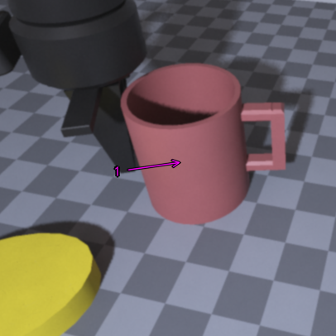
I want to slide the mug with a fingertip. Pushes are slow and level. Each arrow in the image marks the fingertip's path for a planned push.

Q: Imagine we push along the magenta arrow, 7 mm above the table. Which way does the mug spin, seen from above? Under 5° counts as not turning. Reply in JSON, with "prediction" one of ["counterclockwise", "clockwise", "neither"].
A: {"prediction": "clockwise"}
